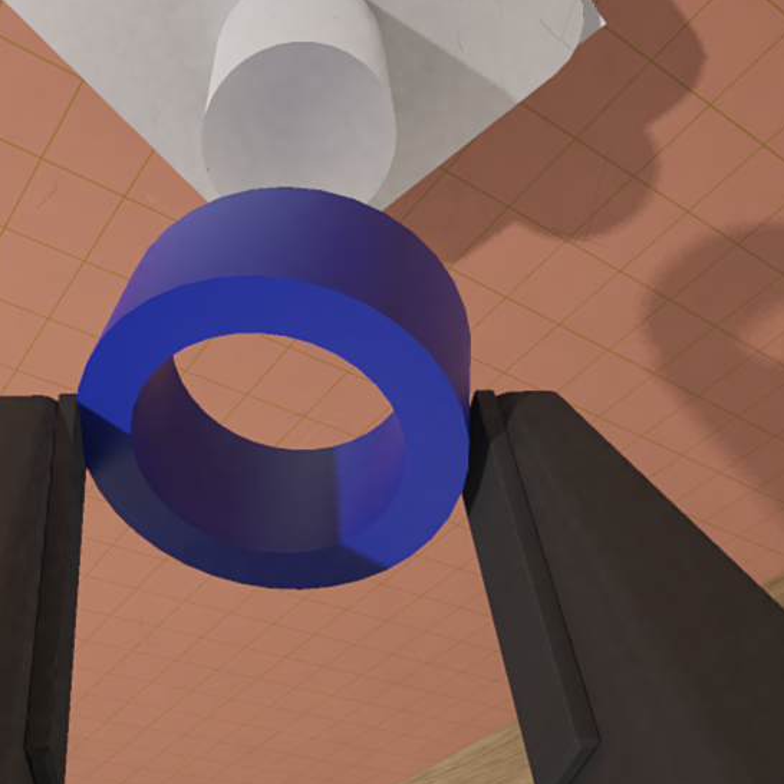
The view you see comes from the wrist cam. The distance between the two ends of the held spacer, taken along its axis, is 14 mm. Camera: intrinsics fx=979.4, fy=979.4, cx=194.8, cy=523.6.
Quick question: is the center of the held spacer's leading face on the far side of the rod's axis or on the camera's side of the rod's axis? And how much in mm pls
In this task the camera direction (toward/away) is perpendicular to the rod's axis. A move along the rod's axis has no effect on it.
Far side, 4.5 mm

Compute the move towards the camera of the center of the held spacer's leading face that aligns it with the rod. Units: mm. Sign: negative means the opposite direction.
4.5

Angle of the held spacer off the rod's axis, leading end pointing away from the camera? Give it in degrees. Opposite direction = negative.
1

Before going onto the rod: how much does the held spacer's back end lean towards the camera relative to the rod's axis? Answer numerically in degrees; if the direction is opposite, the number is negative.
1

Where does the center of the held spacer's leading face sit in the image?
(290,353)

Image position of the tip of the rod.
(297,143)

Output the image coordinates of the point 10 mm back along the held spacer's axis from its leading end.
(272,420)

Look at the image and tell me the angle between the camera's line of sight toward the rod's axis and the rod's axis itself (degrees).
23°

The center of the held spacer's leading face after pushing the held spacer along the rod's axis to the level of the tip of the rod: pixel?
(293,183)

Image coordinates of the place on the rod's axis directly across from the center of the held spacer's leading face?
(295,308)

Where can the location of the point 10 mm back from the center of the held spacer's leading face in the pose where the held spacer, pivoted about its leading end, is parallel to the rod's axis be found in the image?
(289,423)
